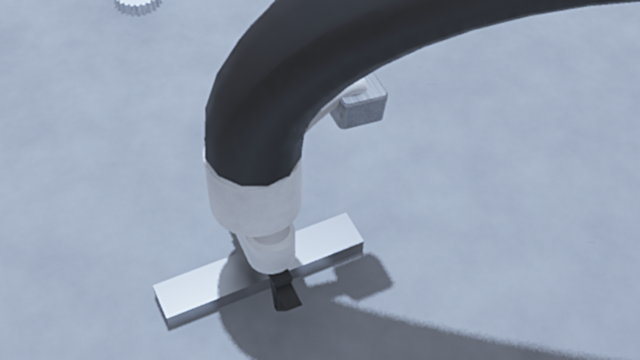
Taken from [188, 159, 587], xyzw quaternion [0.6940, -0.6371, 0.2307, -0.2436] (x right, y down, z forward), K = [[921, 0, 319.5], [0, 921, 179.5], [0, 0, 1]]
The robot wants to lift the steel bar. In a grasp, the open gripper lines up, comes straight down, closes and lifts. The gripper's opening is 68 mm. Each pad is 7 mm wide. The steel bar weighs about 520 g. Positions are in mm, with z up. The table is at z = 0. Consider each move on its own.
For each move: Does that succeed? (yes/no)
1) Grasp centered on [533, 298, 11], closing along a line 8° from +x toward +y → no
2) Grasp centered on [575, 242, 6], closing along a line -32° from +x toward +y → no
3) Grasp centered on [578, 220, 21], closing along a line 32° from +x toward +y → no
